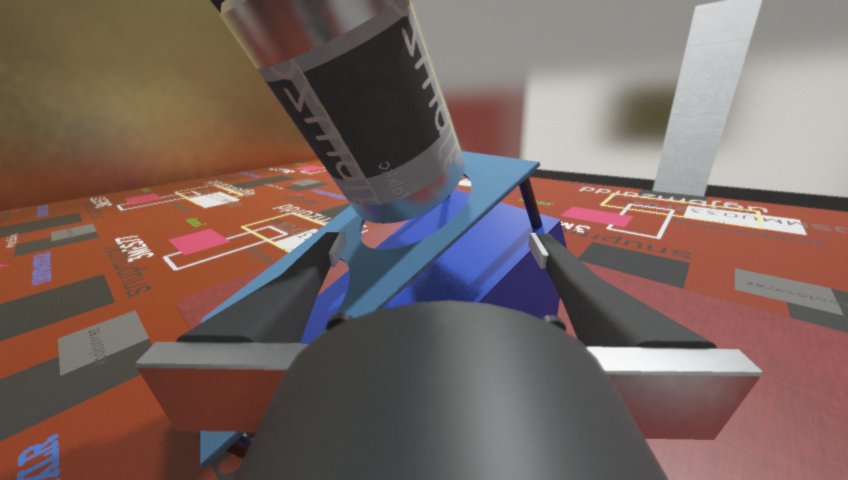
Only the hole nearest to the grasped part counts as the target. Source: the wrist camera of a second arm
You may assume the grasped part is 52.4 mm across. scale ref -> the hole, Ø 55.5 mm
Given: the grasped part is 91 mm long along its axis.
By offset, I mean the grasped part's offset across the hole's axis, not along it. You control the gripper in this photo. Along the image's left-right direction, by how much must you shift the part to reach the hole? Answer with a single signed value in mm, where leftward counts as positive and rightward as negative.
+3.1 mm

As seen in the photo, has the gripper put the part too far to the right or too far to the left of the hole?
It has put it too far to the right.

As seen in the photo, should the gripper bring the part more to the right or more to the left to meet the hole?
It should bring it more to the left.

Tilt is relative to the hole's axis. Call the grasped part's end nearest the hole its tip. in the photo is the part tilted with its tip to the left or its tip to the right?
left

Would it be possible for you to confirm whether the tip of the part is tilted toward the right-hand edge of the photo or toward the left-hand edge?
It is tilted toward the left-hand edge.

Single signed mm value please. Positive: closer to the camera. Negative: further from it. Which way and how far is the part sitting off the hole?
-2.6

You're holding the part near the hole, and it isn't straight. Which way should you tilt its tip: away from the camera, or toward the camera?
toward

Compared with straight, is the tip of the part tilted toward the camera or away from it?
The tip is tilted 7° away from the camera.

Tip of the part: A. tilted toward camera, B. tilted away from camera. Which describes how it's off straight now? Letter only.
B
